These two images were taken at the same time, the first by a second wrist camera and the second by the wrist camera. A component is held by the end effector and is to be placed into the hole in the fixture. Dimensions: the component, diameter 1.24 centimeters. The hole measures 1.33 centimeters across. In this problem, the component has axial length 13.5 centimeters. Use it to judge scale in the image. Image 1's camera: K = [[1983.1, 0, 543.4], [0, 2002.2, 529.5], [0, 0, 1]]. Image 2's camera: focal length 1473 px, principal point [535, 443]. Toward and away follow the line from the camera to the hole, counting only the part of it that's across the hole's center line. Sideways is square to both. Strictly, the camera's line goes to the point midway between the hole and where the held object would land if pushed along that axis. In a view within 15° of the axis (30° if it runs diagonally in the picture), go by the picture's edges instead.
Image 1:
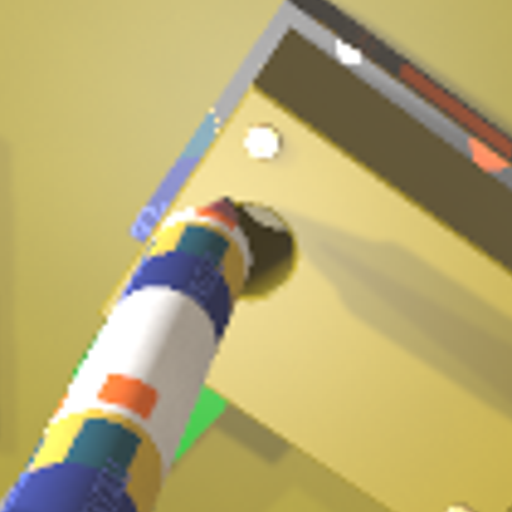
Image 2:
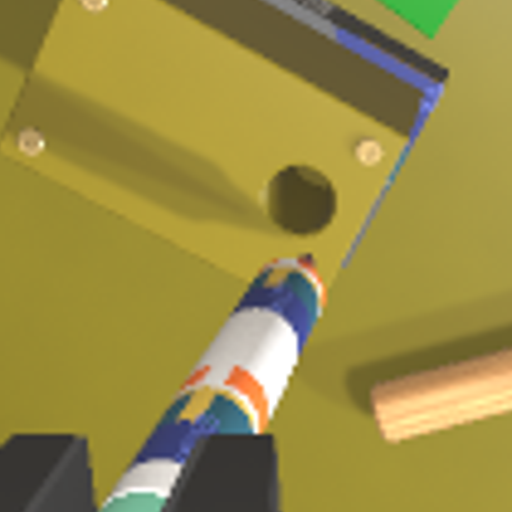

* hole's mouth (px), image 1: [248, 252]
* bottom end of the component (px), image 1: [228, 200]
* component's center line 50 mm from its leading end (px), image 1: [166, 328]
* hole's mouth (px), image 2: [299, 201]
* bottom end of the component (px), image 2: [309, 256]
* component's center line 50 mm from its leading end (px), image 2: [262, 339]
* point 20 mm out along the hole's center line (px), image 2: [282, 230]
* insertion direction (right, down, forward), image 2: [0.00, -0.41, 0.91]
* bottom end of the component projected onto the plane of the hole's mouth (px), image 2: [314, 246]
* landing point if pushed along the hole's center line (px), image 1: [235, 188]
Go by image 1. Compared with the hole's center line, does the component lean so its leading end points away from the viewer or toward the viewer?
toward
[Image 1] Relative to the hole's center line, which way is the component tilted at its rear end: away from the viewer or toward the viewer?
away
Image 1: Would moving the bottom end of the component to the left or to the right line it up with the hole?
right
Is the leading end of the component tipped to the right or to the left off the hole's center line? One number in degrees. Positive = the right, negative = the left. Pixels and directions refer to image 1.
-1
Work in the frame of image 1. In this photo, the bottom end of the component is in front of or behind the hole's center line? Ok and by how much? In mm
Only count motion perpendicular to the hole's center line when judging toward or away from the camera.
in front, 7.3 mm
